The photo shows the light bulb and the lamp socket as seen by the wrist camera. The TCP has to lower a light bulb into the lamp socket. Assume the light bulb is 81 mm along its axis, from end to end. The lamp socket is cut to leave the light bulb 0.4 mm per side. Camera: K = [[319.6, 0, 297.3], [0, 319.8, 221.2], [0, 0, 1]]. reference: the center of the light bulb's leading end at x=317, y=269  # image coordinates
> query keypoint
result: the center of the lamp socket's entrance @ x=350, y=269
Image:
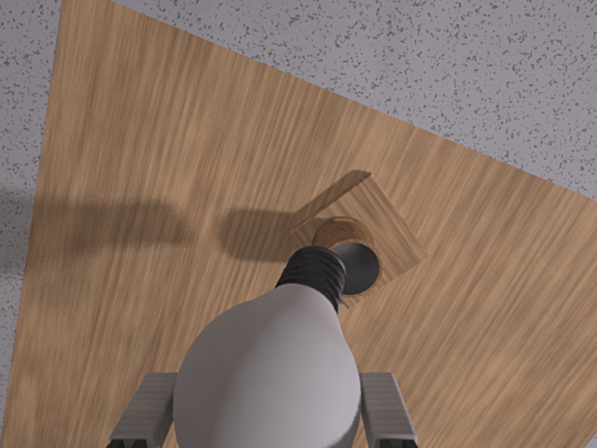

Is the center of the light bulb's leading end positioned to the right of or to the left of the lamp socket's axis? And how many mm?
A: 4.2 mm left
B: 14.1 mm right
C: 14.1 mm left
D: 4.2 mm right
C

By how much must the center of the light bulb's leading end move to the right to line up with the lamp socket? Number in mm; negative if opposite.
14.1
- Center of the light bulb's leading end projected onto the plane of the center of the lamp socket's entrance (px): x=316, y=259

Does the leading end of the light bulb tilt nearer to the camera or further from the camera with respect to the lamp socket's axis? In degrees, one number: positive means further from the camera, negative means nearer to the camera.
-7

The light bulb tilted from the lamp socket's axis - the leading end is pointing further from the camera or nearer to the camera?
Nearer
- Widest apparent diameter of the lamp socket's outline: 58 px
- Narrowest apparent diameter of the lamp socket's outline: 52 px
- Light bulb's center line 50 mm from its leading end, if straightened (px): x=328, y=349

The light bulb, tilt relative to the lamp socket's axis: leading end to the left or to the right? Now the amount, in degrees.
Right, 19°

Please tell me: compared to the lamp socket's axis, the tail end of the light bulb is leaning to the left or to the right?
Left

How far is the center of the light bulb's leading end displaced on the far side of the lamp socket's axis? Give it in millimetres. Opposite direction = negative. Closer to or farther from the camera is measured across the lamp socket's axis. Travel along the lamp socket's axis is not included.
-9.2
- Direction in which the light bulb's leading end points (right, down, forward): [0.29, -0.46, 0.84]
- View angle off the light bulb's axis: 39°
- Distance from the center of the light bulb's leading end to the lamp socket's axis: 16.8 mm
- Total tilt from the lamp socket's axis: 21°
